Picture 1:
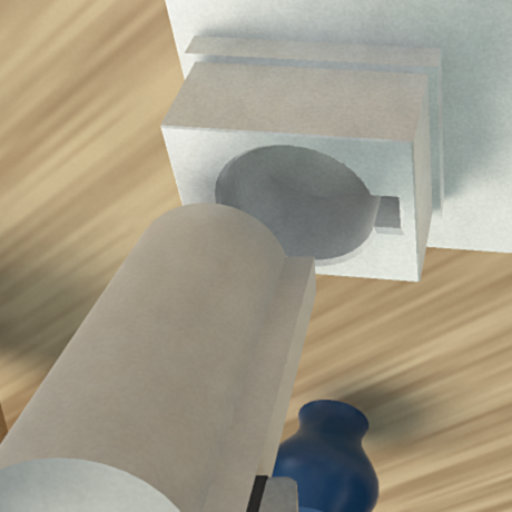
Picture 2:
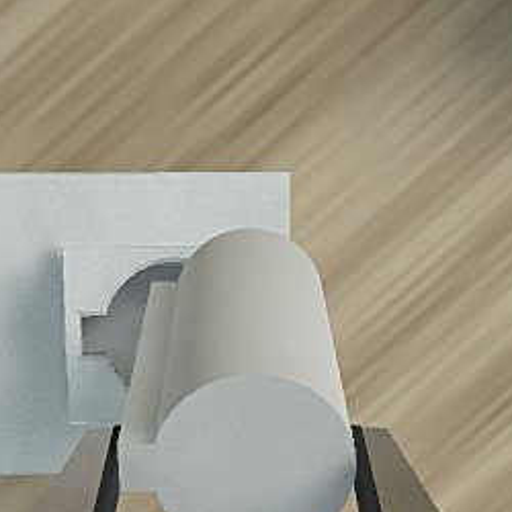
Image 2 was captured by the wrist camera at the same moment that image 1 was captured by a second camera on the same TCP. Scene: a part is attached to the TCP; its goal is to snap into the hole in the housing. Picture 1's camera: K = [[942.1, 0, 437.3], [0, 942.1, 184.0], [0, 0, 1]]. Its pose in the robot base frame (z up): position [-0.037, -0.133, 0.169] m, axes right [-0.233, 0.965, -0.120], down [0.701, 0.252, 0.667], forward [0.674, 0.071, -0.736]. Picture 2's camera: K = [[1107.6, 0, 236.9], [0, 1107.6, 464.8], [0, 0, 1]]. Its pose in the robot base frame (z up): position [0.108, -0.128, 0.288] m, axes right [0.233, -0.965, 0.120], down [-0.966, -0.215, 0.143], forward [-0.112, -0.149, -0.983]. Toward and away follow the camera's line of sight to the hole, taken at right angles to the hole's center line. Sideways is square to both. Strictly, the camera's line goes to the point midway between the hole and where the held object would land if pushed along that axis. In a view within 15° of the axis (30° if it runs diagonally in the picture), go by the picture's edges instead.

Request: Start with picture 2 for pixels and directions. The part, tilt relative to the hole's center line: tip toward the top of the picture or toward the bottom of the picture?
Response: Up
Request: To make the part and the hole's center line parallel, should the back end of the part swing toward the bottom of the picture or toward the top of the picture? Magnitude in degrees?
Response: Up, 20 degrees
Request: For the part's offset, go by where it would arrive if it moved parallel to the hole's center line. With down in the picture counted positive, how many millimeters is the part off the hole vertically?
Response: -8 mm
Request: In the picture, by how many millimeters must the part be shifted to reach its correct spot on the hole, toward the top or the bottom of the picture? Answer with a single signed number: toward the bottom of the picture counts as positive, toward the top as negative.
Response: +8 mm
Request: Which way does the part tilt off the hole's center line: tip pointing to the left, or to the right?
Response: Right
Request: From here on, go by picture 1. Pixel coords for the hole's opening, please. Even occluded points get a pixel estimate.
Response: (297, 209)
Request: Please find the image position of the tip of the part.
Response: (211, 274)
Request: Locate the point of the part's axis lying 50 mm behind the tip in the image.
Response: (140, 425)
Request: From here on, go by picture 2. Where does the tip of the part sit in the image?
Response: (249, 300)
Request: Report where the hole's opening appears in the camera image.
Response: (175, 334)
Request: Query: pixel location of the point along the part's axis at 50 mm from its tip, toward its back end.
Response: (251, 395)
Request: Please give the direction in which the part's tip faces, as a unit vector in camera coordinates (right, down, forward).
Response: [0.00, -0.47, 0.88]
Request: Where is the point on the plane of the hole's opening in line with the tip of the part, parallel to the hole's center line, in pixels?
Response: (241, 300)
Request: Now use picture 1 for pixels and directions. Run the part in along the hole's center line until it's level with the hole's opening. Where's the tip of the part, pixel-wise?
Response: (230, 228)
